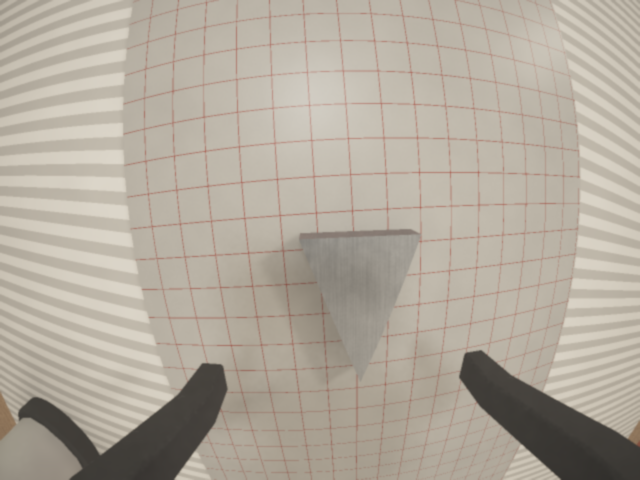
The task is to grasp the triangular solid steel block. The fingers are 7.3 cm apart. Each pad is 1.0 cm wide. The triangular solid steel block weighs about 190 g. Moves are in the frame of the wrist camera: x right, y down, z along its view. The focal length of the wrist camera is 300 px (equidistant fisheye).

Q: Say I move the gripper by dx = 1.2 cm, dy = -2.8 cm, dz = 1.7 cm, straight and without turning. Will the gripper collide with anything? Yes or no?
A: No

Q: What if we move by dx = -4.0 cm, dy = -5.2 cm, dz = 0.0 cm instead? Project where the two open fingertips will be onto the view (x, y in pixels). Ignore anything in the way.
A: [108, 206] and [336, 196]

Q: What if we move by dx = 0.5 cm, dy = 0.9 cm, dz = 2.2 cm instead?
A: [257, 375] and [446, 364]
